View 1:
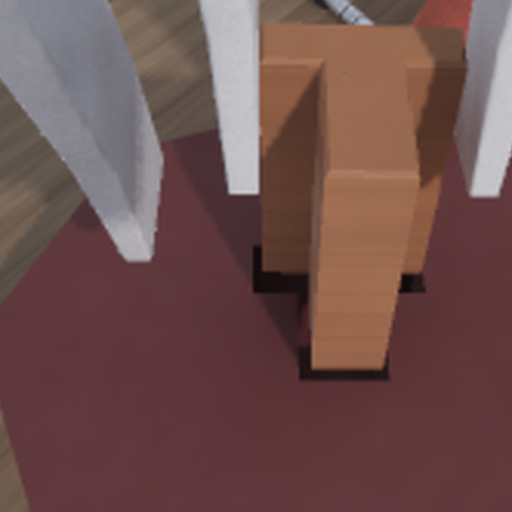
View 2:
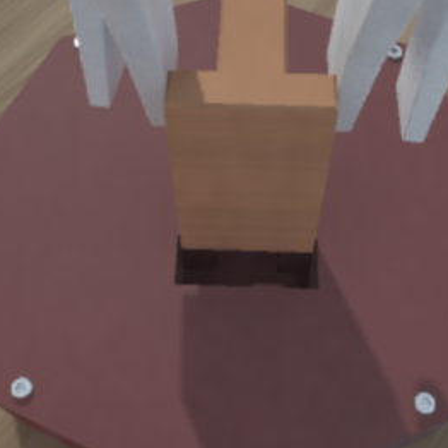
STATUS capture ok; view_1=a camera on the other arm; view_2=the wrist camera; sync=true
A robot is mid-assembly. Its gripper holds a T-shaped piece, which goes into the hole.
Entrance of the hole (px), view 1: (340, 309)
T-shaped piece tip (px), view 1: (343, 301)
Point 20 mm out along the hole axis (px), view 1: (345, 247)
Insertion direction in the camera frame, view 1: [-0.04, 0.58, 0.81]
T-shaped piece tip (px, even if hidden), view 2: (248, 197)
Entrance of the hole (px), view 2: (248, 222)
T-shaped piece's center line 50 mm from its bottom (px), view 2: (252, 72)
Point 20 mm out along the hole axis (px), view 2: (249, 188)
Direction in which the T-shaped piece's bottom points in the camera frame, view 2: [0.00, 0.54, 0.84]
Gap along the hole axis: 7.4 mm
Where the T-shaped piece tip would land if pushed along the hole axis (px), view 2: (248, 209)
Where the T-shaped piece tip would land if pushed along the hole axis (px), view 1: (341, 323)

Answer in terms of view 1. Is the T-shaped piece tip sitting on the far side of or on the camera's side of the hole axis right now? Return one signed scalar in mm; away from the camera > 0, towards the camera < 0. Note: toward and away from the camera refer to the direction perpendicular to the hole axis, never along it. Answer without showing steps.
-4.0

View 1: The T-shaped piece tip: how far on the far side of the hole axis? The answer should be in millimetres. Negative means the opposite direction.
-4.0

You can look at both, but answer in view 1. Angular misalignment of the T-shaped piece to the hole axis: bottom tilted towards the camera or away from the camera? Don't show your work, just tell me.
Away

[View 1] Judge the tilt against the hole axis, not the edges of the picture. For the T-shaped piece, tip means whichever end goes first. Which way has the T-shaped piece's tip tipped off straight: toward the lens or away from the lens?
Away from the lens, by 5°.

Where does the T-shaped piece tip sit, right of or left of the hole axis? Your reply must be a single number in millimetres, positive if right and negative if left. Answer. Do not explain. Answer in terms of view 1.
0.6

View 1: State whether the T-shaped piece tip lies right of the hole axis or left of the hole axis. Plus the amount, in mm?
Right, 0.6 mm

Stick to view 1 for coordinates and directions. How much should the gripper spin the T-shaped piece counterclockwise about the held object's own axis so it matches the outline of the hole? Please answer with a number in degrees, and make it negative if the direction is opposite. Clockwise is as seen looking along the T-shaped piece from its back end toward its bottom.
0

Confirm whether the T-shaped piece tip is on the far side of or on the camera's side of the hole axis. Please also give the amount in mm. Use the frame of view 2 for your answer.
Far side, 4.1 mm

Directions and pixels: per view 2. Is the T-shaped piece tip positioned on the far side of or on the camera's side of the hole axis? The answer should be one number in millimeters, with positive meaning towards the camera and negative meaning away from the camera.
-4.1

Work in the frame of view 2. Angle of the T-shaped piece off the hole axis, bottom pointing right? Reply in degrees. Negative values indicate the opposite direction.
0
